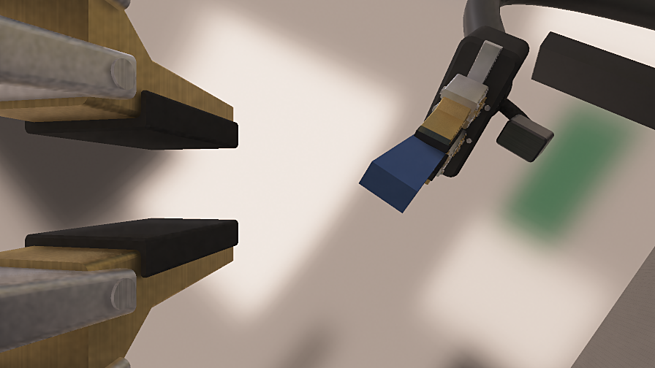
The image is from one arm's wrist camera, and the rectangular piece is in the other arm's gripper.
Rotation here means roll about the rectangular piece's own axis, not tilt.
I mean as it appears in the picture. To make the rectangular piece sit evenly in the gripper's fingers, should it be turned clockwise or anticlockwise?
Anticlockwise

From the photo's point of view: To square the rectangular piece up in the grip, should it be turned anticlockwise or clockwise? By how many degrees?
6° anticlockwise

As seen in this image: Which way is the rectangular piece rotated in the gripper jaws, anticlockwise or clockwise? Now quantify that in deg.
6° clockwise
